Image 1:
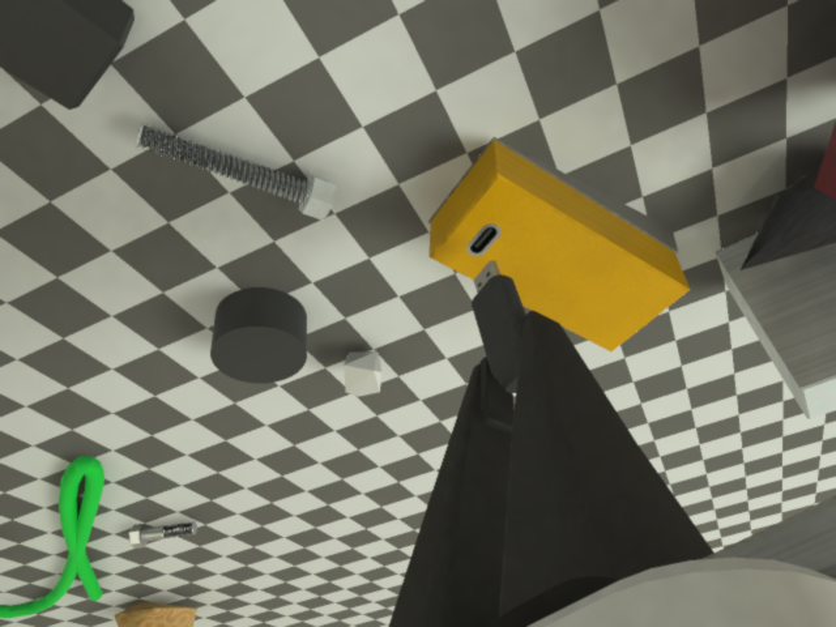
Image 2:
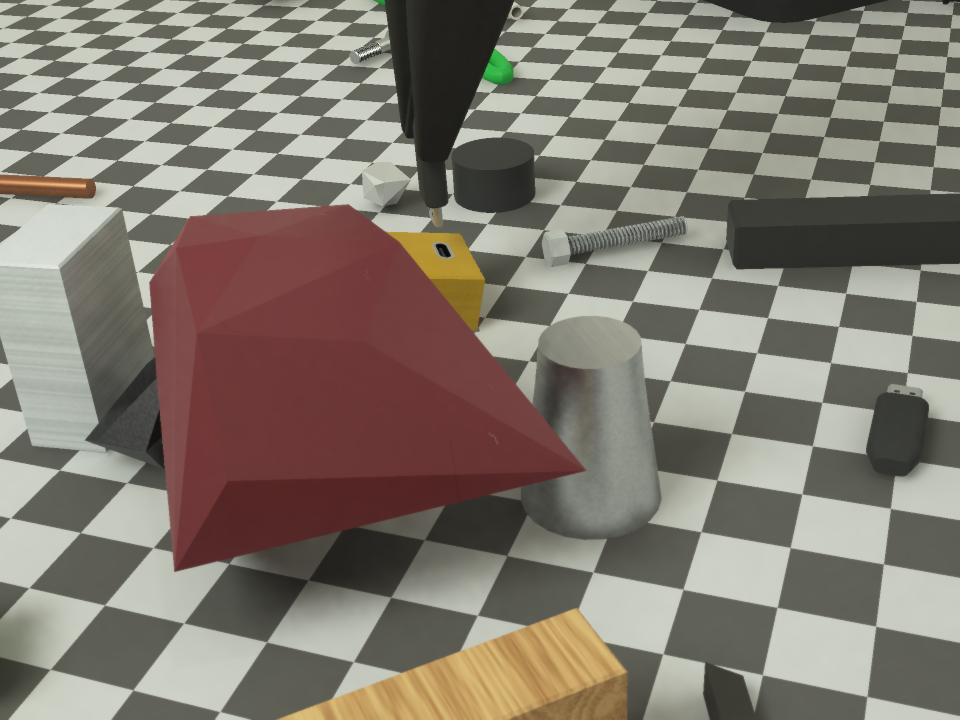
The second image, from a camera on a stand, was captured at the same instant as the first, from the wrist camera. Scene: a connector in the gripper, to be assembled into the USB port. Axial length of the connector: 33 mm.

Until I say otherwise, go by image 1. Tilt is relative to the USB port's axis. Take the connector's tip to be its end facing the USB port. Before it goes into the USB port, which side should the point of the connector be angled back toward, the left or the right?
It should be angled back toward the right.
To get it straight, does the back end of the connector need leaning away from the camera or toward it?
Toward the camera
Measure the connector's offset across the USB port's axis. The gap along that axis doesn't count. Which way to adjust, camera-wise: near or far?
Near.
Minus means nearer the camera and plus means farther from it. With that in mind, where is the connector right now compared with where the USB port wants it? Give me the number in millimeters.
+3.7 mm
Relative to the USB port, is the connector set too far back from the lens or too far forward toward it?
Too far back from the lens, 3.7 mm.
